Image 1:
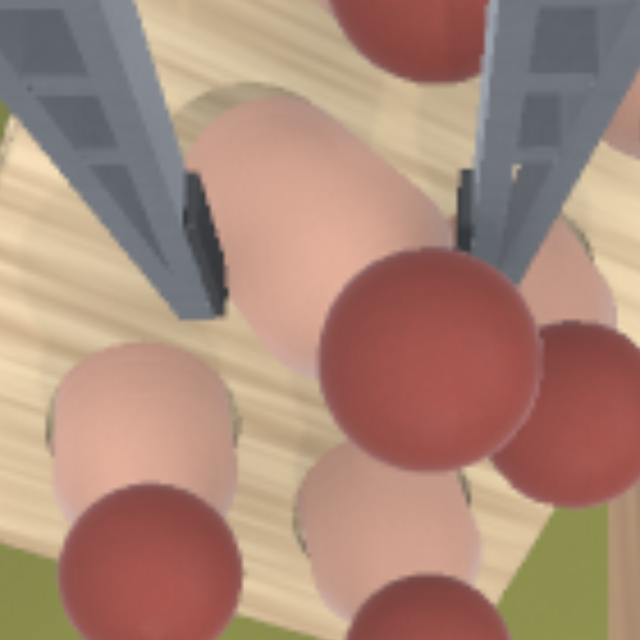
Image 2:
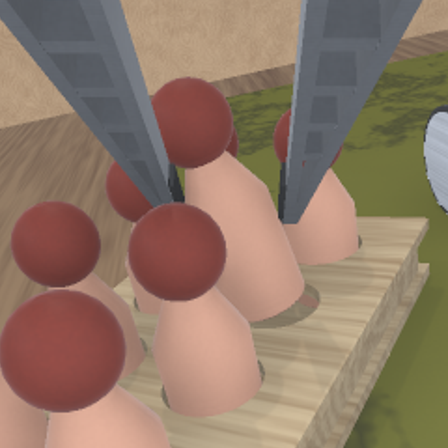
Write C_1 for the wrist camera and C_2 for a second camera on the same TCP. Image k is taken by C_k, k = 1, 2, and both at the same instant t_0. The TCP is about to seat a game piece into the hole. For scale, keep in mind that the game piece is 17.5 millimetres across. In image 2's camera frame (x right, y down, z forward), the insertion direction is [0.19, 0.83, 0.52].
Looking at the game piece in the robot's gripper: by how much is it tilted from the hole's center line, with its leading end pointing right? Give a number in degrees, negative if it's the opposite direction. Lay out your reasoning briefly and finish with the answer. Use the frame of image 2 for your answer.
Leading end at [266, 298]
30 mm back along its center line: [210, 170]
If it were straight, that would be at [239, 161]
The difference has a component of 30.4 px left
At about 5.34 px/mm, that's 30.4 / 5.34 = 5.7 mm
Its tail end leans asin(5.7 / 30) = 11° that way, so its leading end points right
Final answer: 11
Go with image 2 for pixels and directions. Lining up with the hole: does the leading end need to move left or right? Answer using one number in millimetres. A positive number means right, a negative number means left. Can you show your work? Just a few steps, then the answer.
Leading end at [266, 298], hole at [275, 303]
Gap along the axis ≈ 1.7 mm
Pushed straight in, it lands at [267, 304]
Its miss has a component of 8.0 px left
Scale that way ≈ 4.68 px/mm
Offset = 8.0 / 4.68 = 1.7 mm
Final answer: 1.7
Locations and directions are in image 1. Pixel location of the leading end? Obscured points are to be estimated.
[270, 192]
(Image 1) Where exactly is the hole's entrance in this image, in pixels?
[250, 188]
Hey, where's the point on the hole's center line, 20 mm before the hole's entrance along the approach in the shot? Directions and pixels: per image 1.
[271, 271]
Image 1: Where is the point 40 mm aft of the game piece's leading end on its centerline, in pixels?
[433, 365]
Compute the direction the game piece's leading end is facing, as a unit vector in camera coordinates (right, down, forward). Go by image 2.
[0.37, 0.78, 0.50]
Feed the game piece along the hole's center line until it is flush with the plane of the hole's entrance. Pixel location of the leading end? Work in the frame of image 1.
[269, 186]
